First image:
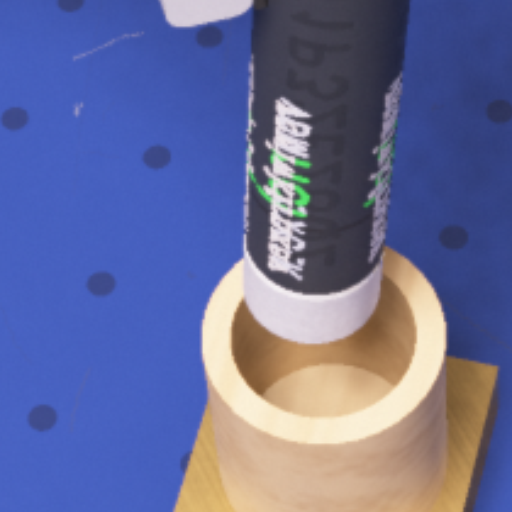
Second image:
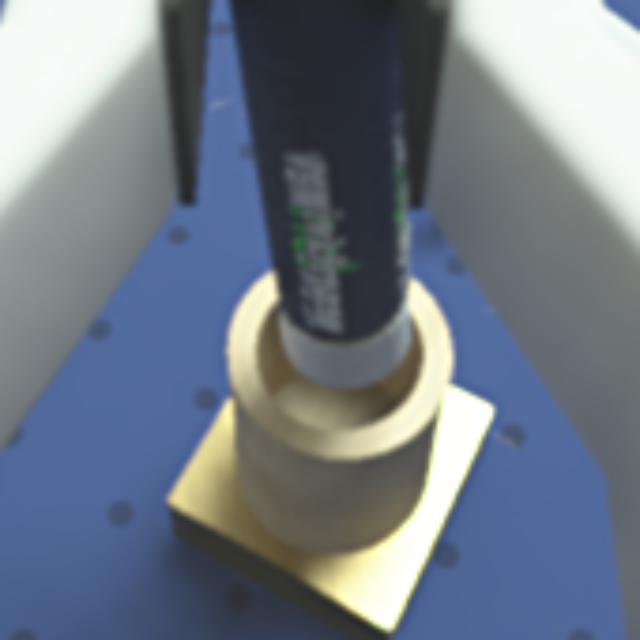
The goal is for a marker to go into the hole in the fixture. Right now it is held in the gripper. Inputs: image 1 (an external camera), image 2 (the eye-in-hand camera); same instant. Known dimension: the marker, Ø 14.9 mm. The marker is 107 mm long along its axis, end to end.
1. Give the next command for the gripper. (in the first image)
Swing the marker's tail end 4.7 degrees to the left, pivoting on its lower end. Then guide it straight in.
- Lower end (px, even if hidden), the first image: [310, 289]
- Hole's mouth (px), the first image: [323, 335]
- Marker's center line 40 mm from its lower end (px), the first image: [325, 74]
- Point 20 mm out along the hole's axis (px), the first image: [315, 239]
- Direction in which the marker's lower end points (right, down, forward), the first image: [0.02, 0.60, 0.80]
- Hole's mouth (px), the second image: [339, 349]
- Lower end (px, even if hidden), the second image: [347, 332]
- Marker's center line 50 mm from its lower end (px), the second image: [319, 50]
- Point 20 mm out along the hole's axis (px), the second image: [344, 258]
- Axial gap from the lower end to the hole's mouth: 0.7 cm
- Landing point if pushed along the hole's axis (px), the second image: [345, 363]
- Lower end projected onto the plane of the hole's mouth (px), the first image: [313, 322]
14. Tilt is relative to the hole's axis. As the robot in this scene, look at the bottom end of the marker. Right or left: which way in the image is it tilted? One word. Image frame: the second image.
right
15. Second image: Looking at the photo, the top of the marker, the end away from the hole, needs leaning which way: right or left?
right
